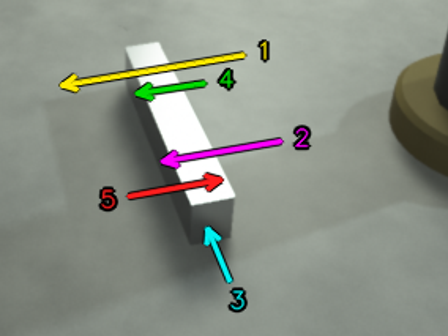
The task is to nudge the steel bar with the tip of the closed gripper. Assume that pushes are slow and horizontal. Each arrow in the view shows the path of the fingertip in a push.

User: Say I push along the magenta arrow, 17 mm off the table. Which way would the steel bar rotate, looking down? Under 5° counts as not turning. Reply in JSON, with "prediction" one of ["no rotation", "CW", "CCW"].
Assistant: {"prediction": "CW"}
